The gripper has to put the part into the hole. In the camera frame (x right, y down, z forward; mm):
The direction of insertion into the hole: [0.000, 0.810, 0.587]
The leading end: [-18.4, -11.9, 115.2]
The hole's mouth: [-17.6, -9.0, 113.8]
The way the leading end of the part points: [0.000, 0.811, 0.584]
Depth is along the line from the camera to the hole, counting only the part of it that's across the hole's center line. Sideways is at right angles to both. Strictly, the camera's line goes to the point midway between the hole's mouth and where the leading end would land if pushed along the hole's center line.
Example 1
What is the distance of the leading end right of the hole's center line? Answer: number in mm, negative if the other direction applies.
-0.3
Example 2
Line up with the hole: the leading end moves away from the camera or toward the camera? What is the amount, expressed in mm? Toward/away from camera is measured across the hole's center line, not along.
2.9 mm toward
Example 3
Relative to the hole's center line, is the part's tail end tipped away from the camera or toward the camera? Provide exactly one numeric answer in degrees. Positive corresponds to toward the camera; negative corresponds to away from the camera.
-0.1
